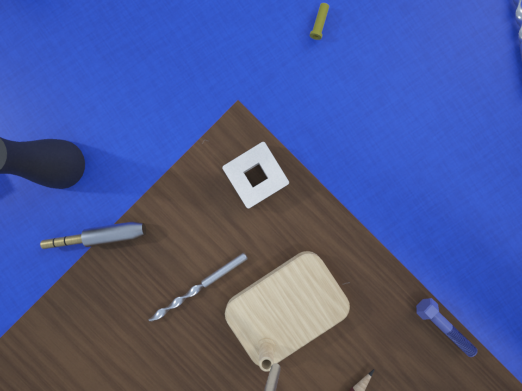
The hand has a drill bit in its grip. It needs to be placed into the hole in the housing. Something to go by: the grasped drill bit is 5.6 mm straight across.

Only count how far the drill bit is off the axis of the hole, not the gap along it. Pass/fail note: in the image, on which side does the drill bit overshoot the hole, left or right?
Right

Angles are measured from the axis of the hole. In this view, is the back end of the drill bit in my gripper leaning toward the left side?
Yes

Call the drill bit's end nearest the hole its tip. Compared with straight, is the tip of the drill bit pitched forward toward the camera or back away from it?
The tip is pitched back away from the camera.
